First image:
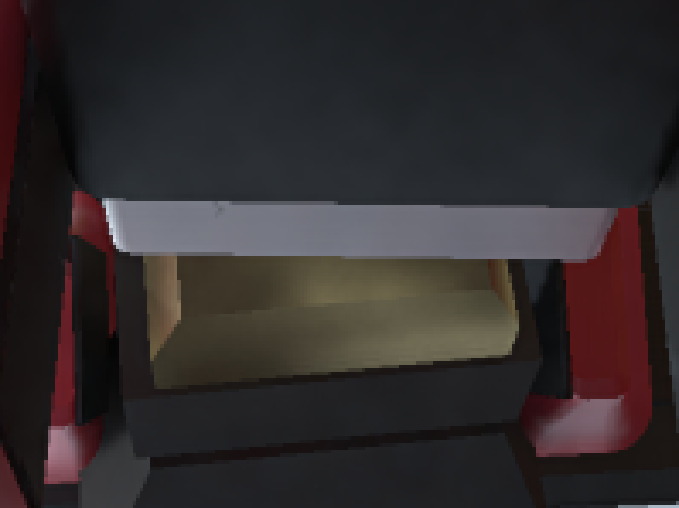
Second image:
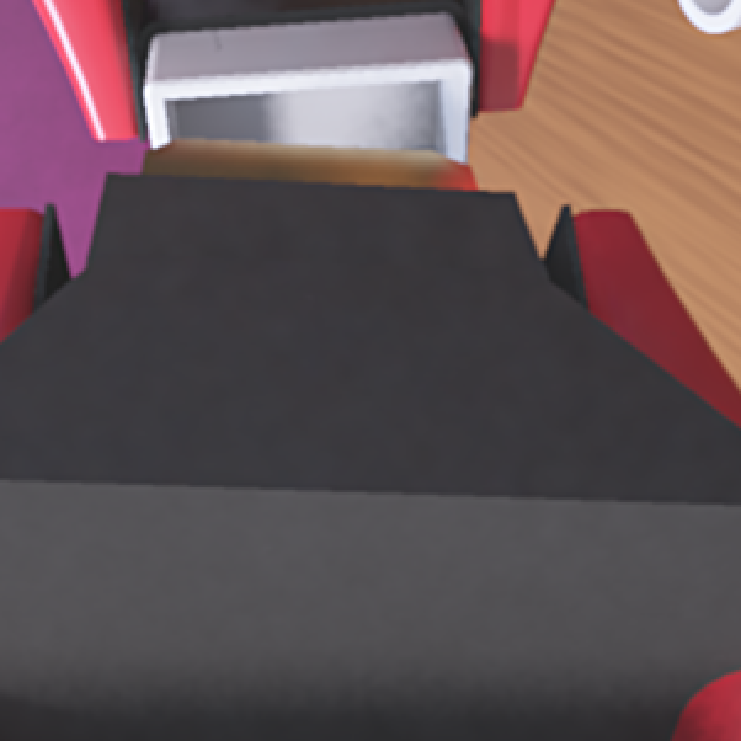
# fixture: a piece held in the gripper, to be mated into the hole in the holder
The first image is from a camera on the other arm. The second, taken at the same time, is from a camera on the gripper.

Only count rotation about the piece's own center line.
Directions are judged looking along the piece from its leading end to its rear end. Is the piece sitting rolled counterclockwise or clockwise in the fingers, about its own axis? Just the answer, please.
counterclockwise
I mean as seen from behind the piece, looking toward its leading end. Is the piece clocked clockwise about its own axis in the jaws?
yes
